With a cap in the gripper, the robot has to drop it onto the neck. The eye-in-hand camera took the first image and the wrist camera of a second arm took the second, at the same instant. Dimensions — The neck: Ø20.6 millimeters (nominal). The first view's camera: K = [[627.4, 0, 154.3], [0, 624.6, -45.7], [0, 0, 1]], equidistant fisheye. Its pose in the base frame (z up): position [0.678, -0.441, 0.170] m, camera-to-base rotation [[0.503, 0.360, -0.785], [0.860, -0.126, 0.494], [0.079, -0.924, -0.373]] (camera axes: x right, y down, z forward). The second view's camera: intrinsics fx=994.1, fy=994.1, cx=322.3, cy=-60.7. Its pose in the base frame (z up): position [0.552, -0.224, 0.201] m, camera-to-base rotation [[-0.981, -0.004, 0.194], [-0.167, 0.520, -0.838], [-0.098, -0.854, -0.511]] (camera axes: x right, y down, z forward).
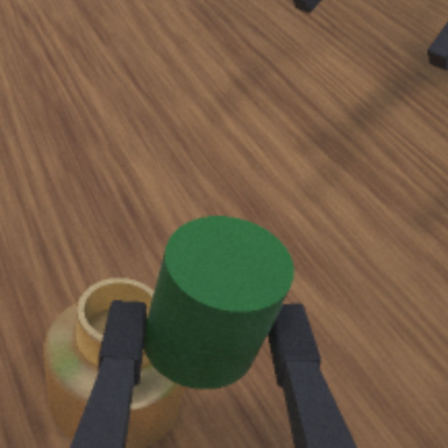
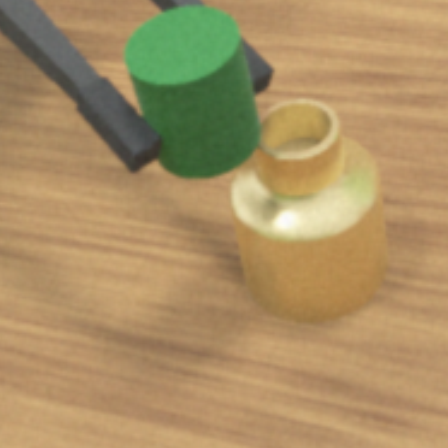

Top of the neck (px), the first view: [120, 310]
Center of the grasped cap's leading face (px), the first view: [199, 343]
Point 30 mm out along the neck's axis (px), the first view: [127, 225]
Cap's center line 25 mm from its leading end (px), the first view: [225, 273]
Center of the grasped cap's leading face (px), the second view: [208, 138]
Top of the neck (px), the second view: [295, 127]
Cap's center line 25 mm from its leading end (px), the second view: [185, 56]
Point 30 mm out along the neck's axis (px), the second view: [280, 22]
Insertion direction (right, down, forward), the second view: [0.10, 0.85, 0.51]
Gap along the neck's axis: 3.7 mm
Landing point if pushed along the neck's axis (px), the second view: [210, 150]
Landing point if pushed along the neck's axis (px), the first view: [197, 352]
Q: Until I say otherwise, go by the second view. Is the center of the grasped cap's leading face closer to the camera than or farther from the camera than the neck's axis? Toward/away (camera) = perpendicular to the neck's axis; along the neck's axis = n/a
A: Closer
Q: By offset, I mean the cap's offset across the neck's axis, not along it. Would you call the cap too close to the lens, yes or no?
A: Yes
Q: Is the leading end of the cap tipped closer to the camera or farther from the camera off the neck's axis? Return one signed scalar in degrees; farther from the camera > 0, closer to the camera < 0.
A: 3.9
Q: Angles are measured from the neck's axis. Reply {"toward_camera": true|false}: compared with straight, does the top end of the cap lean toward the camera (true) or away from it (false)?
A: {"toward_camera": true}
